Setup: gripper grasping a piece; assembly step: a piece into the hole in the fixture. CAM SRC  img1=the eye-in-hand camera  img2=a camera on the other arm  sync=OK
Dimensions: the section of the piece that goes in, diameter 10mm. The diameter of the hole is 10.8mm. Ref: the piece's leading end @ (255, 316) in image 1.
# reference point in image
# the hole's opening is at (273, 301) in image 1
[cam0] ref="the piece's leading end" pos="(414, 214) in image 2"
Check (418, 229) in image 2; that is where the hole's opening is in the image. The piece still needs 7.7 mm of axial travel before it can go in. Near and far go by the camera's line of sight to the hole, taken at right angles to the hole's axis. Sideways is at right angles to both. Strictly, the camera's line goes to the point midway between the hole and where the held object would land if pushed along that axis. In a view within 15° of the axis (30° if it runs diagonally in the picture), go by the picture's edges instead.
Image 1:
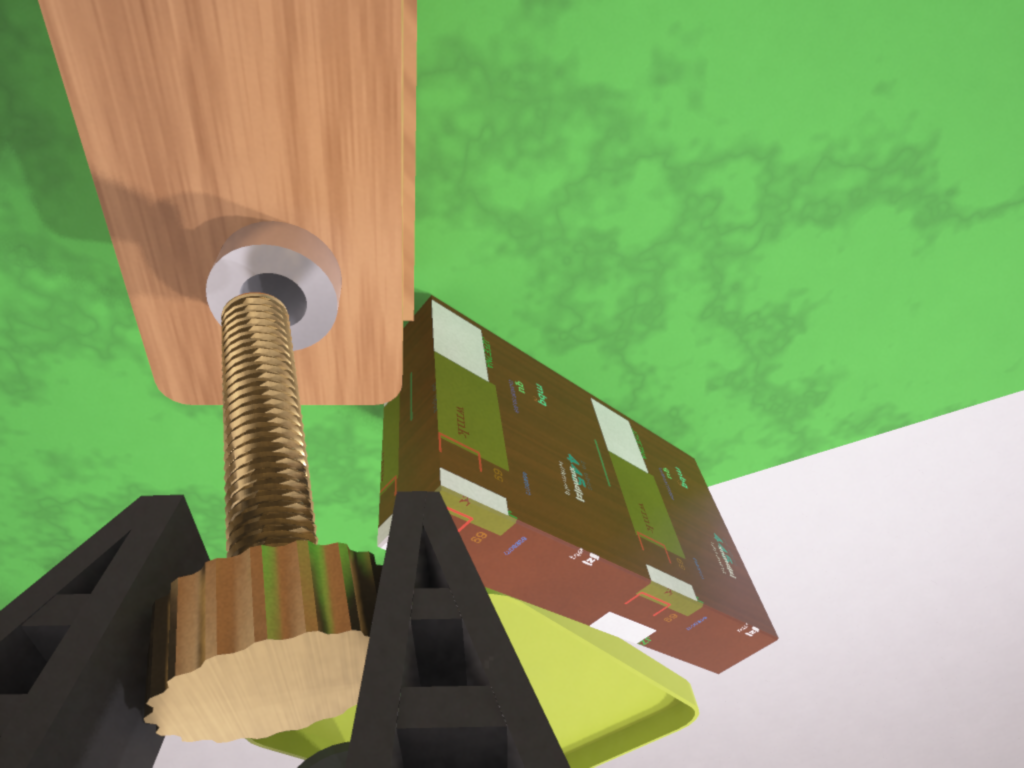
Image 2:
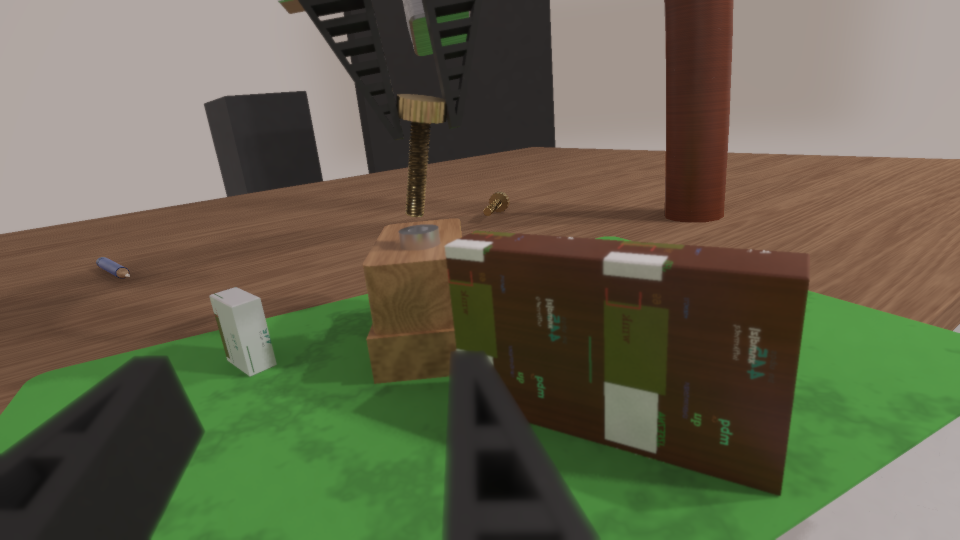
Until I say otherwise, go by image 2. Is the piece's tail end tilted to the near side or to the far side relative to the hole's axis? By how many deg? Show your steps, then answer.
If it were straight, the piece would be seen about 78° from end-on
It's seen about 71° from end-on
Its tail end leans 78 - 71 = 7° to the near side, so its tip points to the far side
=> Near side, 7°
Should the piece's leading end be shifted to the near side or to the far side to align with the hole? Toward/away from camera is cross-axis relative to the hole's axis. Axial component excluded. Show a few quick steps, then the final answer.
Image 2: tip at (414, 214), hole at (418, 229)
Image 1: tip at (255, 316), hole at (273, 301)
Let g be the gap along the axis, d the offset away from image 2's camera, and s the offset to the right in image 2
s ≈ -1.0 mm
In image 2 it looks 8.0 mm out along the axis: 0.97 g + 0.23 d = 8.0
In image 1 it looks 3.0 mm out along the axis: 0.56 g - 0.75 d - 0.37 s = 3.0
Solving: g = 7.7 mm, d = 2.3 mm
=> Near side
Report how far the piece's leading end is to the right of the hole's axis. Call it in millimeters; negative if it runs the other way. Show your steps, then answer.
Tip at (414, 214), hole at (418, 229)
Gap along the axis ≈ 7.7 mm
Pushed straight in, it lands at (416, 228)
Its miss has a component of 2.0 px left
Scale that way ≈ 1.93 px/mm
Offset = 2.0 / 1.93 = 1.0 mm
=> -1.0
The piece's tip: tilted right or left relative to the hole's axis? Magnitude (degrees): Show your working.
Tip at (414, 214)
50 mm back along its center line: (421, 114)
If it were straight, that would be at (401, 113)
The difference has a component of 19.6 px right
At about 2.09 px/mm, that's 19.6 / 2.09 = 9.4 mm
Its tail end leans asin(9.4 / 50) = 11° that way, so its tip points left
=> Left, 11°
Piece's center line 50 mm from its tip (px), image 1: (278, 618)
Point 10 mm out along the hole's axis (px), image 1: (262, 335)
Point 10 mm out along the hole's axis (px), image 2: (416, 210)
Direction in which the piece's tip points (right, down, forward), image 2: [-0.12, 0.90, 0.42]
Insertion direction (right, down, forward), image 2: [0.09, 0.94, 0.32]
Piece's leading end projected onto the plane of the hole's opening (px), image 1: (263, 290)
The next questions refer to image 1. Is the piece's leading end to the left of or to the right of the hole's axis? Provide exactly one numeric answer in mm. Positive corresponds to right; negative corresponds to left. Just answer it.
-1.9
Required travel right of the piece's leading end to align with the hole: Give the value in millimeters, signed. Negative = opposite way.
1.9
